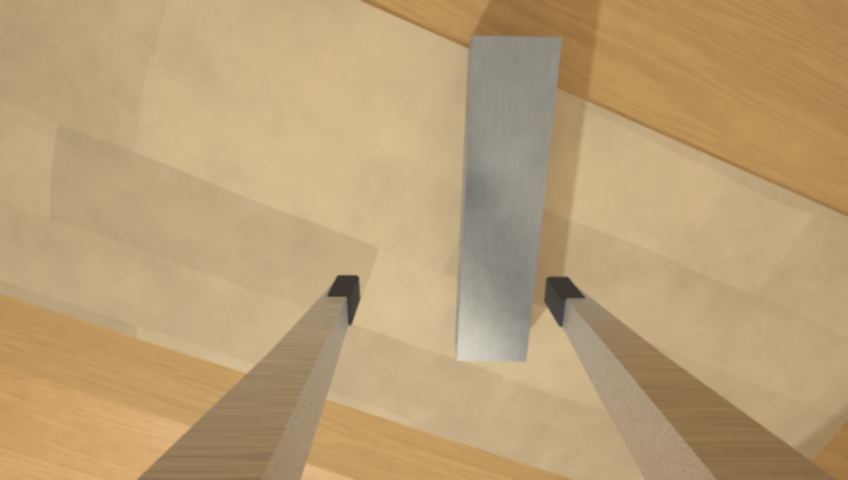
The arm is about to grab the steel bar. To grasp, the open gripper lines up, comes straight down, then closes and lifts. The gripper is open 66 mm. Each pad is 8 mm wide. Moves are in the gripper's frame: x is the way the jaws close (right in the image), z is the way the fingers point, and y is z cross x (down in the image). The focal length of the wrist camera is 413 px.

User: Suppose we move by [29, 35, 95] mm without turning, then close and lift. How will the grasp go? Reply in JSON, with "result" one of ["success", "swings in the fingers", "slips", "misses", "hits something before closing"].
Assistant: {"result": "swings in the fingers"}

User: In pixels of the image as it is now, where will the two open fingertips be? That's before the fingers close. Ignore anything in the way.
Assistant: [434, 275] and [544, 275]

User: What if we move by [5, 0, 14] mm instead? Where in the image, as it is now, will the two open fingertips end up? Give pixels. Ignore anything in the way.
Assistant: [379, 273] and [548, 274]

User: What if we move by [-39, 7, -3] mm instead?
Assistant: [249, 309] and [435, 310]
